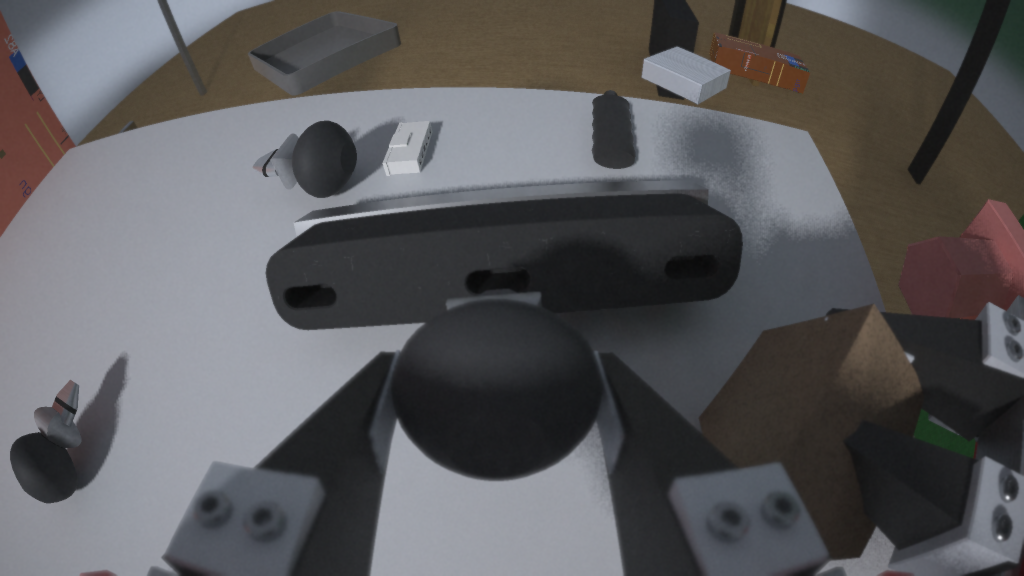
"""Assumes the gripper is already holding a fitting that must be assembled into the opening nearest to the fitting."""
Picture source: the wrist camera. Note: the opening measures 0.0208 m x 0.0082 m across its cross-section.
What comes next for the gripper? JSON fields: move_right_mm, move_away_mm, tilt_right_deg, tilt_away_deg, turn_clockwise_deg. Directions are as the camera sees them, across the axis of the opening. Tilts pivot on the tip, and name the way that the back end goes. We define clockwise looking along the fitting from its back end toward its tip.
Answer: {"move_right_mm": 0.0, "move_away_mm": -0.2, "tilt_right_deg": 0, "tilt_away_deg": 0, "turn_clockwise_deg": 0}
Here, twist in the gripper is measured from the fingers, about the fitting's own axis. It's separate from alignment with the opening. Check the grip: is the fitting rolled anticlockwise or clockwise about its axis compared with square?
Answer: Anticlockwise
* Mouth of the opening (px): (498, 281)
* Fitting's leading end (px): (498, 294)
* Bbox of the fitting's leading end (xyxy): [483, 289, 512, 300]
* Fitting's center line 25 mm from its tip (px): (497, 336)
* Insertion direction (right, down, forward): [-0.01, -0.42, 0.91]
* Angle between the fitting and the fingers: 4°
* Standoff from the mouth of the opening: 10 mm
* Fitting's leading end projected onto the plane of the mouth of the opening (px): (498, 282)
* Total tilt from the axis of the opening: 0°
